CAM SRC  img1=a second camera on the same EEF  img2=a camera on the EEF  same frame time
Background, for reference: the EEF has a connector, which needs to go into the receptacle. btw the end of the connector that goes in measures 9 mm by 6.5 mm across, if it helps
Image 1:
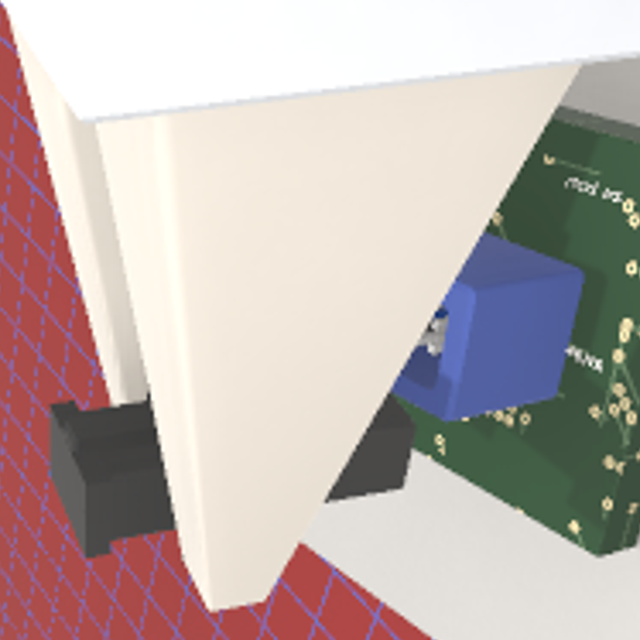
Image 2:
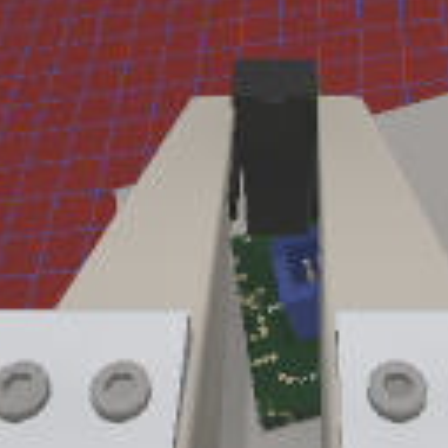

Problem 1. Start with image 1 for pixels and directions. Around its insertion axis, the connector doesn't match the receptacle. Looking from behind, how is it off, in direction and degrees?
Clockwise by 10°
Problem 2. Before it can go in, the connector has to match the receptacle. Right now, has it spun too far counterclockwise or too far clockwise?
clockwise
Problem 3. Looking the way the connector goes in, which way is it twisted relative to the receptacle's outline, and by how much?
Clockwise, 10°
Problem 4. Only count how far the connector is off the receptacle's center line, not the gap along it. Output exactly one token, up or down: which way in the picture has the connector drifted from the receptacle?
down
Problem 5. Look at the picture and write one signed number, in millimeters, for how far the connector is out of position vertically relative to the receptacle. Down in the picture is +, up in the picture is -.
+7.2 mm
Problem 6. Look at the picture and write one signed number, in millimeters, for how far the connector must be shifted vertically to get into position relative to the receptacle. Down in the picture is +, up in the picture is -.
-7.2 mm
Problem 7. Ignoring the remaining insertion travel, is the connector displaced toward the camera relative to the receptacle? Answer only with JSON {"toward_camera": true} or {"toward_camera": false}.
{"toward_camera": true}
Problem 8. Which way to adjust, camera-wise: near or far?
Far.
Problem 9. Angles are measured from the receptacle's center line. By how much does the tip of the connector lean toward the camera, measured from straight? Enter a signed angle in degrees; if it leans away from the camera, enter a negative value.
14°
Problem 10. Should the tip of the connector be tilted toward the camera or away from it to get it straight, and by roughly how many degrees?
Away from the camera, 14°
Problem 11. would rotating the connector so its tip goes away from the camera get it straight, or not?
yes
